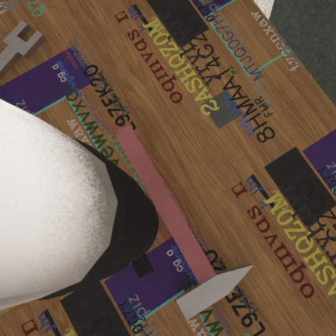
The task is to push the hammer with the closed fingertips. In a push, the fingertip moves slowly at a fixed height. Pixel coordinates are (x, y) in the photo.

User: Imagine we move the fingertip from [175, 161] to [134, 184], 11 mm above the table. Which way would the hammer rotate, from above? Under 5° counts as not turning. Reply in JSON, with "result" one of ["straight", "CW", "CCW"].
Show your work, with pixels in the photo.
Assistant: In the photo, it goes mostly left.
The center of mass is at [204, 278].
The push's line passes above the center of mass.
Pushing left, above the center of mass, turns it counterclockwise.
Answer: {"result": "CCW"}
